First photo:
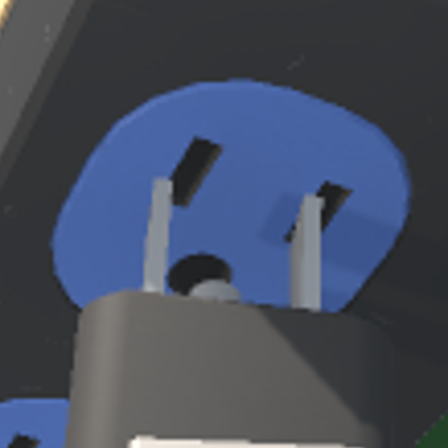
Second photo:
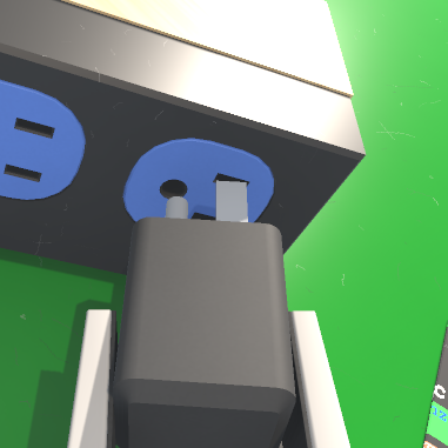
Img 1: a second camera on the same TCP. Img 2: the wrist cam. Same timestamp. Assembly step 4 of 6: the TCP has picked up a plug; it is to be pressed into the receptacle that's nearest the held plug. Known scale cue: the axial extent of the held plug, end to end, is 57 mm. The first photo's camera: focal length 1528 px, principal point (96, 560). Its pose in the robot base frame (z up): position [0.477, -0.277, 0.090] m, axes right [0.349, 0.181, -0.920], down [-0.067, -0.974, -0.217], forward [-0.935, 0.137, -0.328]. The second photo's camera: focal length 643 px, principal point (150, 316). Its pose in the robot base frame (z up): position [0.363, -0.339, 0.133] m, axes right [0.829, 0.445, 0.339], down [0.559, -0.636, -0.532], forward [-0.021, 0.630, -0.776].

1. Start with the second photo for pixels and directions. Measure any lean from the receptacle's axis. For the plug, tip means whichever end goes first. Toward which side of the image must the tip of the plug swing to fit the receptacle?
Left
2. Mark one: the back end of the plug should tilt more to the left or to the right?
right
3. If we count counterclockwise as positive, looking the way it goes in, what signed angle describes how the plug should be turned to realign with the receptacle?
-19°
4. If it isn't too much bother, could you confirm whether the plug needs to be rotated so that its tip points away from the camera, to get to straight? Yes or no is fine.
No
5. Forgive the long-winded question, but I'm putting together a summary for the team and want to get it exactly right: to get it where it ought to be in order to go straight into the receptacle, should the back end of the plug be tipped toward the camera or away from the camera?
Away
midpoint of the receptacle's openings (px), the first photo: (228, 234)
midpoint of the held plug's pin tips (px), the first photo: (224, 250)
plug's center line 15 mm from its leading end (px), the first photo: (217, 384)
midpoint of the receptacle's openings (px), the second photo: (198, 196)
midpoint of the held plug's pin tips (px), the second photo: (204, 204)
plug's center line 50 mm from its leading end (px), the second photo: (200, 399)
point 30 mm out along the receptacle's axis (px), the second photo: (204, 305)
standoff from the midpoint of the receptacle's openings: 3.3 mm
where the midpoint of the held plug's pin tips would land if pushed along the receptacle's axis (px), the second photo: (203, 193)
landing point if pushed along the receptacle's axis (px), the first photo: (222, 224)
